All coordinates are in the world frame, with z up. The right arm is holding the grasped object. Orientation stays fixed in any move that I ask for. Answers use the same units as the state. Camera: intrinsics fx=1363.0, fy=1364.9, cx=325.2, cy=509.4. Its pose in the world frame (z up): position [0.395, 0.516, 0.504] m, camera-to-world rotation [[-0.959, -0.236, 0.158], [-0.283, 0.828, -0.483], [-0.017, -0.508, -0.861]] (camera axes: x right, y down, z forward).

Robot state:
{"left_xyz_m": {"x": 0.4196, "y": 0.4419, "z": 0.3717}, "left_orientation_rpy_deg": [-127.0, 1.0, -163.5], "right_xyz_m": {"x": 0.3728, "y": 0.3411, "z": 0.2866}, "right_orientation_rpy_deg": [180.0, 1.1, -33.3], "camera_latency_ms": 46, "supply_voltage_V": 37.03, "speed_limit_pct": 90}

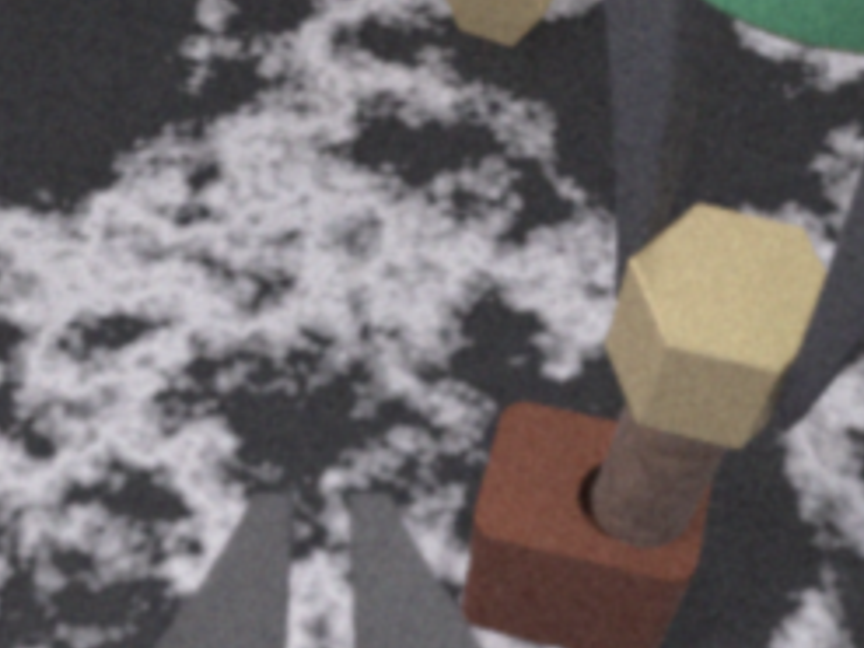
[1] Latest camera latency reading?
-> 46 ms
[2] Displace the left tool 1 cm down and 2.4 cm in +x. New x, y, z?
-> {"x": 0.4436, "y": 0.4419, "z": 0.3617}
